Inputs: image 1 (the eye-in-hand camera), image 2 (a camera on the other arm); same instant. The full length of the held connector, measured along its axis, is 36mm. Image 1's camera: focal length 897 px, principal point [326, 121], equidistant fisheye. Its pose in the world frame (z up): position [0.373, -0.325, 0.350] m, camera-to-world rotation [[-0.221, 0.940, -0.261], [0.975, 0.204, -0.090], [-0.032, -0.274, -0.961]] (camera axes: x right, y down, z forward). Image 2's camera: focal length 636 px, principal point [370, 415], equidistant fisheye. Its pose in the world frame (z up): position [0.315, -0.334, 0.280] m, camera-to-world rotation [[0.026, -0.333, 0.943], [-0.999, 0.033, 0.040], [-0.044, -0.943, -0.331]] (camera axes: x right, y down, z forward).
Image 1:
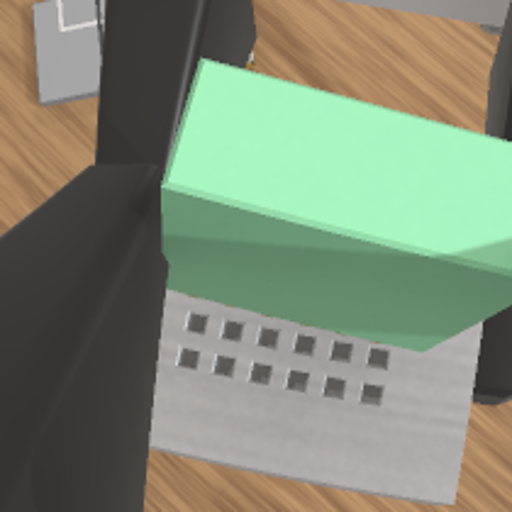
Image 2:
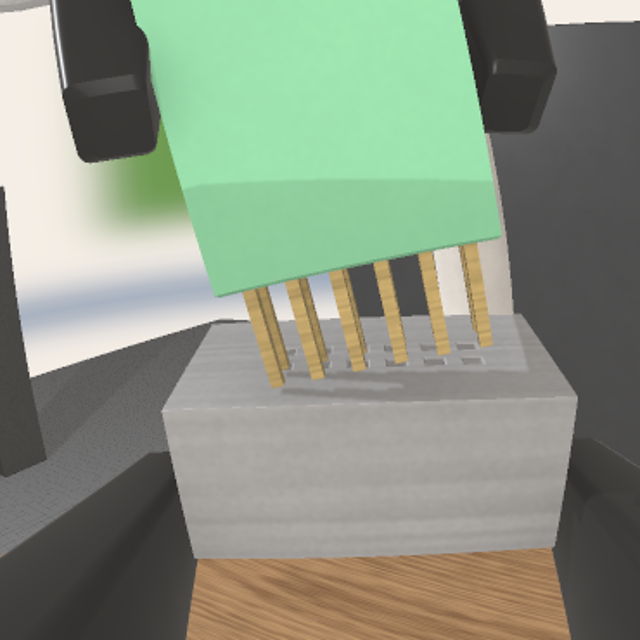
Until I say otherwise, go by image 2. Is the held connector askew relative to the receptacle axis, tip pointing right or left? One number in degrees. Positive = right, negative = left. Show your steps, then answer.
Tip at [380, 355]
20 mm back along its center line: [325, 119]
If it were straight, that would be at [374, 113]
The difference has a component of 49.3 px left
At about 13.31 px/mm, that's 49.3 / 13.31 = 3.7 mm
Its tail end leans asin(3.7 / 20) = 11° that way, so its tip points right
Answer: 11
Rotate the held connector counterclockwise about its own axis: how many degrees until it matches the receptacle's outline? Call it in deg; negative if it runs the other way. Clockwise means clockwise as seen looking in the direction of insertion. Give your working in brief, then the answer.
Across its tip, its midline runs from [275, 377] to [488, 335]
Matched to the receptacle, that would run from [275, 378] to [488, 334]
So it's rolled about 1° clockwise
Answer: 1
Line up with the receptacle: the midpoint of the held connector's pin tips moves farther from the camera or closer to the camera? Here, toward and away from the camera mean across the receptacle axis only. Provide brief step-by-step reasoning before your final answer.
Tip at [380, 355], receptacle at [377, 354]
Gap along the axis ≈ 2.2 mm
Pushed straight in, it lands at [381, 379]
Its miss has a component of 24.4 px closer to the camera
Scale that way ≈ 4.49 px/mm
Offset = 24.4 / 4.49 = 5.4 mm
Answer: farther
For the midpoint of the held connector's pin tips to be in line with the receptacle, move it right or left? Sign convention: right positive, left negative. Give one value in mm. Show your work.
Tip at [380, 355], receptacle at [377, 354]
Gap along the axis ≈ 2.2 mm
Pushed straight in, it lands at [381, 379]
Its miss has a component of 3.2 px right
Scale that way ≈ 11.14 px/mm
Offset = 3.2 / 11.14 = 0.3 mm
Answer: -0.3
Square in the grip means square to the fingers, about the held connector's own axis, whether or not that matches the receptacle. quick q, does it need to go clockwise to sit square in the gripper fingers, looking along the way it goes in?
no
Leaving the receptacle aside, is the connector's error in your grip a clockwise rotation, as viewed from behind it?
Yes
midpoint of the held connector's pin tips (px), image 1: [290, 297]
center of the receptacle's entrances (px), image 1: [282, 358]
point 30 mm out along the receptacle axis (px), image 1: [251, 277]
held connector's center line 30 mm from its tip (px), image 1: [353, 202]
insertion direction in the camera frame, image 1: [0.02, 0.42, 0.91]
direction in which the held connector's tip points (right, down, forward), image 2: [0.21, 0.86, 0.46]
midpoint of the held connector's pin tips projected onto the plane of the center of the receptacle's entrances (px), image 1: [291, 303]
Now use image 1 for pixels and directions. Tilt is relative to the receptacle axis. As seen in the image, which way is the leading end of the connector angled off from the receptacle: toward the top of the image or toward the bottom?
top
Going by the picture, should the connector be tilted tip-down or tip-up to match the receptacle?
tip-down
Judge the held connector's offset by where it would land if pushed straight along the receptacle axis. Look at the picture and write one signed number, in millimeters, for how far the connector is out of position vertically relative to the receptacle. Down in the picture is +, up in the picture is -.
-5.4 mm
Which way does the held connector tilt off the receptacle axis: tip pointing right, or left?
left
